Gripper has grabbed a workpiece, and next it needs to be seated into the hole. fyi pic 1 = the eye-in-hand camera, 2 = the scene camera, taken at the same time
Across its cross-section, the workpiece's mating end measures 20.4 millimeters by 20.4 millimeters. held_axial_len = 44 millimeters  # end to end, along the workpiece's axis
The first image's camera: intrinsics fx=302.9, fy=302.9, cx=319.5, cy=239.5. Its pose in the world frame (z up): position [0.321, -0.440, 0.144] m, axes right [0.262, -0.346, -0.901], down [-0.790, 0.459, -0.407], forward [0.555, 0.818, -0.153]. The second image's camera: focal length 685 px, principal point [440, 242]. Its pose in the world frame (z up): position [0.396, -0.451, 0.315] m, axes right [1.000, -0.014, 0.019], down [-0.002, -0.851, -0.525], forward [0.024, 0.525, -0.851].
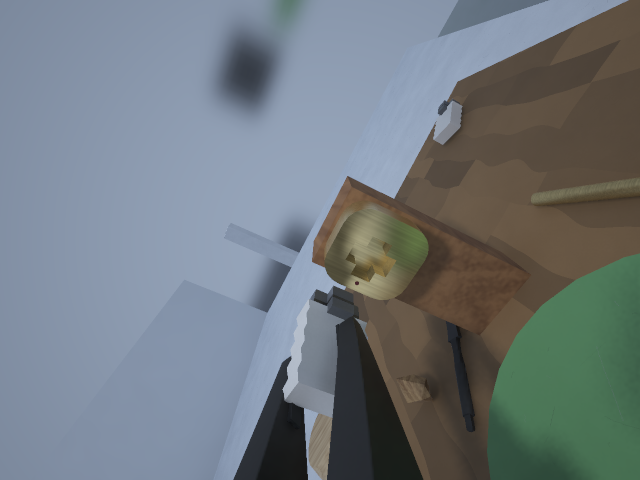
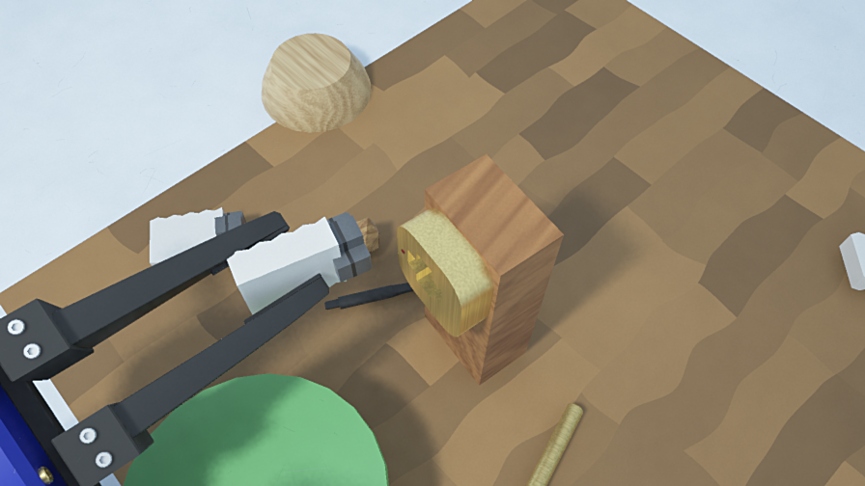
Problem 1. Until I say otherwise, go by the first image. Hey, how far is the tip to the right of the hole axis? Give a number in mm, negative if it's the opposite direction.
-19.9

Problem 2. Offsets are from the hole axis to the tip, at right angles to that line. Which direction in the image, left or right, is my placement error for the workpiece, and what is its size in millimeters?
Left, 19.9 mm

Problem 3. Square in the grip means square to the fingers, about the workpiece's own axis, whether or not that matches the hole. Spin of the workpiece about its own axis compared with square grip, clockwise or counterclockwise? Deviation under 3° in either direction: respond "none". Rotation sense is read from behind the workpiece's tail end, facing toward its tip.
counterclockwise

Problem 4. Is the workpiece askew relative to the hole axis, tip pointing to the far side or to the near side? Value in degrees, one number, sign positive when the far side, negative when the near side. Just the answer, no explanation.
-8.1

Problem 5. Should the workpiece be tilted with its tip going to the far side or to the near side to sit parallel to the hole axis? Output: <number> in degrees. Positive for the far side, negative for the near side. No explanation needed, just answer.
8.1

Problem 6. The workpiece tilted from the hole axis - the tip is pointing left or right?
right

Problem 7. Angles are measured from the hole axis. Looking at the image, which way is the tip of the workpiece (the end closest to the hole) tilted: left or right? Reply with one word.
right

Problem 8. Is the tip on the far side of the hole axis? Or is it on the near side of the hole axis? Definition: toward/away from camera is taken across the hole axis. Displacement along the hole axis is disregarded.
far side

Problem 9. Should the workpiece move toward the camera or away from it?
toward

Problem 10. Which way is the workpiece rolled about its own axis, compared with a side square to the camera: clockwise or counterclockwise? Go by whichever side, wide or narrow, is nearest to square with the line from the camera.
clockwise
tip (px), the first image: [332, 304]
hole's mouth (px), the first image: [370, 260]
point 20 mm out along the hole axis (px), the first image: [378, 282]
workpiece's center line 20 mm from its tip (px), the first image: [330, 341]
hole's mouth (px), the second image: [424, 276]
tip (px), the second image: [360, 240]
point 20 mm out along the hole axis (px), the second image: [377, 305]
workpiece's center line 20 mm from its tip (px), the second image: [307, 261]
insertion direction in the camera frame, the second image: [0.81, -0.49, 0.32]
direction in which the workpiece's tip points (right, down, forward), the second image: [0.89, -0.38, 0.24]
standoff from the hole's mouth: 12.7 mm
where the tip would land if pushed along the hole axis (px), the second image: [390, 222]
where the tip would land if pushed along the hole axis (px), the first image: [331, 288]

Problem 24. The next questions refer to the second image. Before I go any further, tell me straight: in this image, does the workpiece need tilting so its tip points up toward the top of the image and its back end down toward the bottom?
Yes

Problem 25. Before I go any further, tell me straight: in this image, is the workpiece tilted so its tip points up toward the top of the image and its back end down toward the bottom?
No
